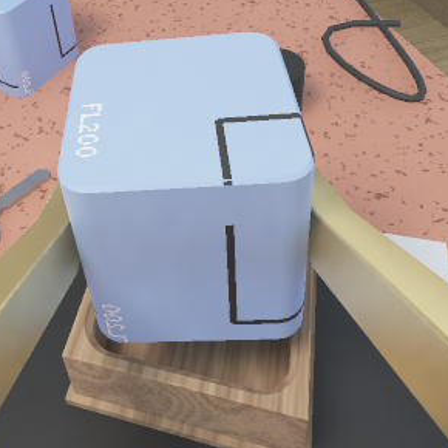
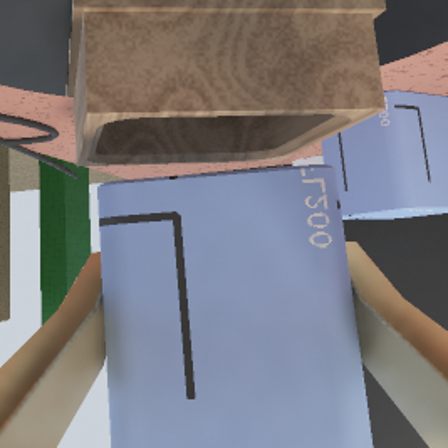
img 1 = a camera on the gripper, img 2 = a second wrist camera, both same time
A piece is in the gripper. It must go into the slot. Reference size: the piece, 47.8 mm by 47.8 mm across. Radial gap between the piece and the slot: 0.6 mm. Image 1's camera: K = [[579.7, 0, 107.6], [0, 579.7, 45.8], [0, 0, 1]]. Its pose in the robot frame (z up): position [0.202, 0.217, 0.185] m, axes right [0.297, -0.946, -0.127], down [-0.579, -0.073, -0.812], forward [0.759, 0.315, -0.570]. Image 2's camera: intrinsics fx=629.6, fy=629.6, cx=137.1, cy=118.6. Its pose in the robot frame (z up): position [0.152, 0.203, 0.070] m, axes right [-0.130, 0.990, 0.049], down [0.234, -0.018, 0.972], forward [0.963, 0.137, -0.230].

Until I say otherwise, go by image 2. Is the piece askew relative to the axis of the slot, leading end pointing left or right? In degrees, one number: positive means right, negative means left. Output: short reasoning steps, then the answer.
Leading end at (213, 184)
50 mm back along its center line: (235, 420)
If it were straight, that would be at (232, 421)
The difference has a component of 3.8 px right
At about 4.78 px/mm, that's 3.8 / 4.78 = 0.8 mm
Its tail end leans asin(0.8 / 50) = 1° that way, so its leading end points left
=> -1
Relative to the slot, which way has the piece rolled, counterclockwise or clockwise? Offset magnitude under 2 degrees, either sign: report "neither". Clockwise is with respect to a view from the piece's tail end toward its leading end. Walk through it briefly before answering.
Across its leading end, its midline runs from (113, 192) to (317, 176)
Matched to the slot, that would run from (113, 190) to (310, 179)
So it's rolled about 14° counterclockwise
=> counterclockwise
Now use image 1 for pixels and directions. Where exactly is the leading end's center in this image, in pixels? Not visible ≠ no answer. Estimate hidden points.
(192, 252)
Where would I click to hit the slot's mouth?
(198, 275)
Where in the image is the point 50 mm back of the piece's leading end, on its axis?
(178, 105)
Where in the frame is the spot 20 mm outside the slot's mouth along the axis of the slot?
(195, 228)
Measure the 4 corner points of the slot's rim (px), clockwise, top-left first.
(135, 191), (298, 217), (288, 392), (84, 341)
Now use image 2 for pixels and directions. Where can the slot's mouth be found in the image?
(205, 143)
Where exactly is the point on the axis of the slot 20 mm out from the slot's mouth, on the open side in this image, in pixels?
(212, 230)
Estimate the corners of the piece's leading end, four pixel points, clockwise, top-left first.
(95, 182), (336, 162), (303, 186), (127, 200)
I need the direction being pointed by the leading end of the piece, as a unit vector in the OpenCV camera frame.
[-0.07, -0.97, 0.21]
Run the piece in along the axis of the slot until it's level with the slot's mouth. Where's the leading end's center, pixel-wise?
(210, 143)
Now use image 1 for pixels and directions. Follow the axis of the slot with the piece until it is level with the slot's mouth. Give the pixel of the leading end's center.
(194, 274)
